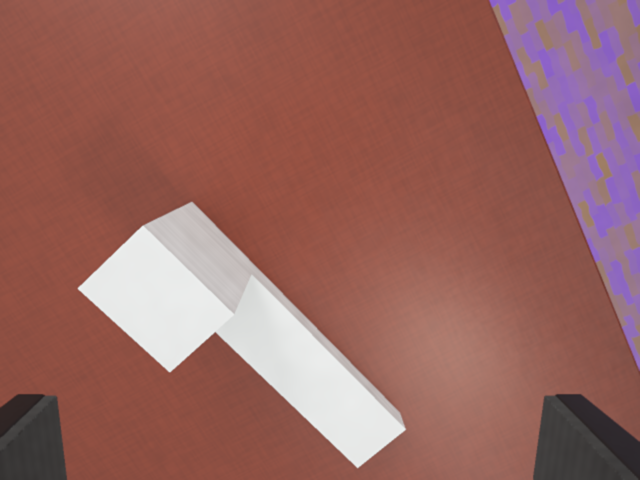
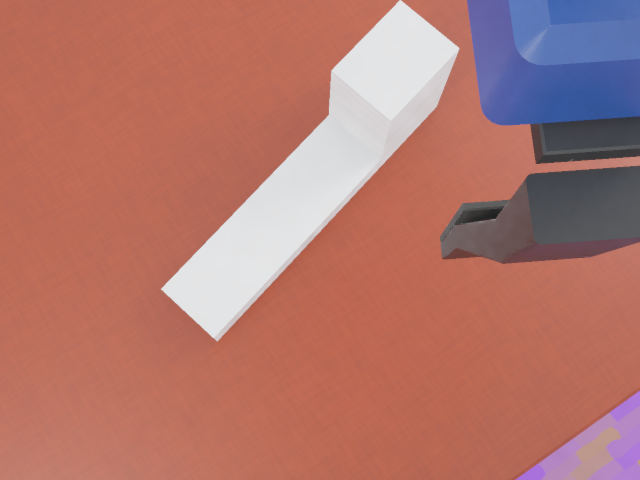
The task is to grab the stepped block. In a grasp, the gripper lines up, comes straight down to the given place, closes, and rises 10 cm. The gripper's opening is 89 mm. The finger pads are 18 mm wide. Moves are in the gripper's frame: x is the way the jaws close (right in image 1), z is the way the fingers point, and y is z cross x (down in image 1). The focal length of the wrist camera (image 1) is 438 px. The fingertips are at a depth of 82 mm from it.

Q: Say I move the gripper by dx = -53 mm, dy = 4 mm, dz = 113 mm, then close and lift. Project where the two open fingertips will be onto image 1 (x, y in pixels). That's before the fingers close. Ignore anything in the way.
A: [81, 278] and [285, 279]

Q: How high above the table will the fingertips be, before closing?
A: 41 mm

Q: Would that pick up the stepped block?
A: Yes.
